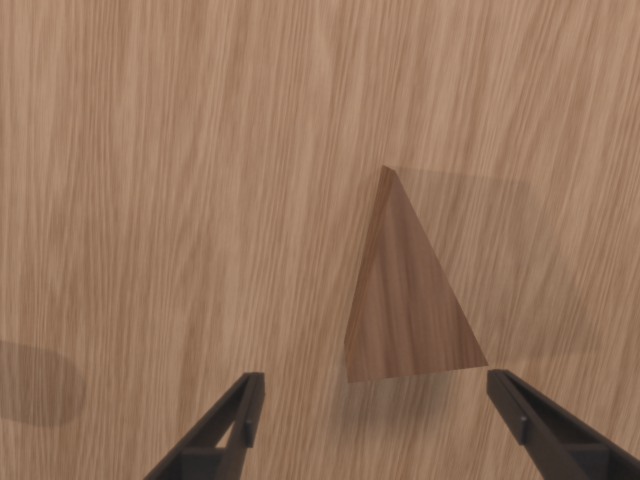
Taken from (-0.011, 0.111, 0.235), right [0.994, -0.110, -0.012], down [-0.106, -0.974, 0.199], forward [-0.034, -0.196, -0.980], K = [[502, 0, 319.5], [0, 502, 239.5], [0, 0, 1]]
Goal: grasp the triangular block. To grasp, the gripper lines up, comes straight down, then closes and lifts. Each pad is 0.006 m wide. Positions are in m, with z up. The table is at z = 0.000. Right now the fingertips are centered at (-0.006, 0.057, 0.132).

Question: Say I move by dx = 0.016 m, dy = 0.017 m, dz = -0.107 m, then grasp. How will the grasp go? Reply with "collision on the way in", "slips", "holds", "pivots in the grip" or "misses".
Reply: holds

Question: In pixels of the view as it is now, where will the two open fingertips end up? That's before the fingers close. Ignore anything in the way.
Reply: (327, 221) and (443, 219)

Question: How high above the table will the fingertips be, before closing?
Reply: 0.024 m

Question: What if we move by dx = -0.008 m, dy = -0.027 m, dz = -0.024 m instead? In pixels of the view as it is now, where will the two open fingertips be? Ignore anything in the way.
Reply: (259, 435) and (434, 433)

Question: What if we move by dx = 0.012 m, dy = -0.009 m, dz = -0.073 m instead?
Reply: (325, 307) and (458, 306)
